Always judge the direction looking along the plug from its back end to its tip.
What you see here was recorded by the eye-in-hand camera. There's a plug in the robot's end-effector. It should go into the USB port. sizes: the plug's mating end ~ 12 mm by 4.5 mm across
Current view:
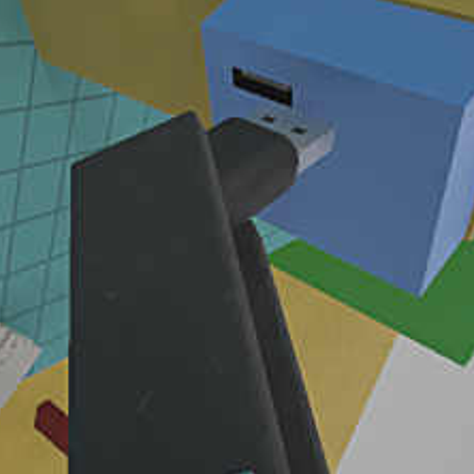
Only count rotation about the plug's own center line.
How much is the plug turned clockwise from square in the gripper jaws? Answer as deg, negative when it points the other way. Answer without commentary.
17.0
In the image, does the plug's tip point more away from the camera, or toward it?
away
